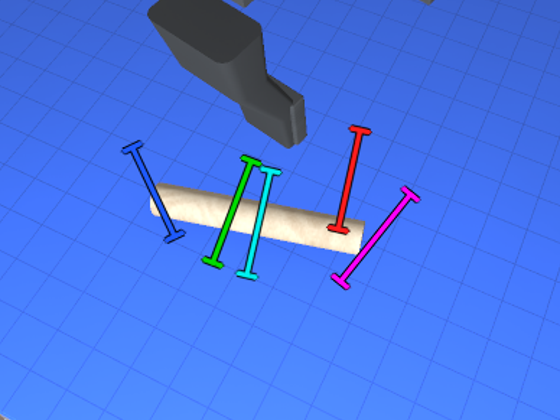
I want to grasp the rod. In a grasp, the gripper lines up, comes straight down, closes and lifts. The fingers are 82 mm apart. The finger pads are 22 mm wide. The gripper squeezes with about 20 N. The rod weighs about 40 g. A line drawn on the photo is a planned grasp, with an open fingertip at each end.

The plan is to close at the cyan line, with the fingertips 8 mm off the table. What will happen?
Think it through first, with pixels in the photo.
Open fingertips: (246, 275) and (270, 170)
Way in: clear.
The fingers overlap it by 16 mm from their tips.
Width at the pads: 24 mm
Once gripped, the pads press on it head-on.
Weight: about 40 g
Center of mass: (258, 218), 0 mm horizontally from the middle of where it's gripped
The pads can hold that.
Answer: It's held firmly, and lifts cleanly.
